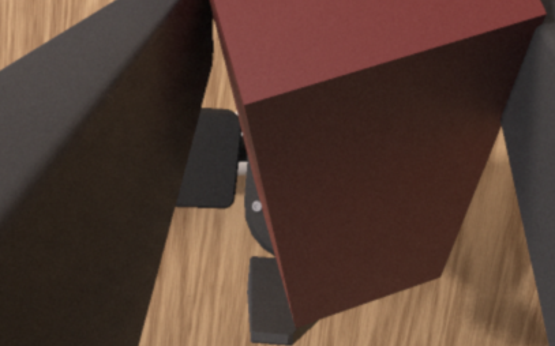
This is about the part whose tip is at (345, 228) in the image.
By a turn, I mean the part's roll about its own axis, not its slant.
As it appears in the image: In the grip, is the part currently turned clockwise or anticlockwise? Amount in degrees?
19 degrees anticlockwise
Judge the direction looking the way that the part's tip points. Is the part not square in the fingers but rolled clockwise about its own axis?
No
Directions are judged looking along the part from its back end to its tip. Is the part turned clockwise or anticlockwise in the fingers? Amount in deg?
19 degrees anticlockwise
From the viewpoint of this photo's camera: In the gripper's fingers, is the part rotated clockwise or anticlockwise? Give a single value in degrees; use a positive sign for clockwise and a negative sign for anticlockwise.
-19
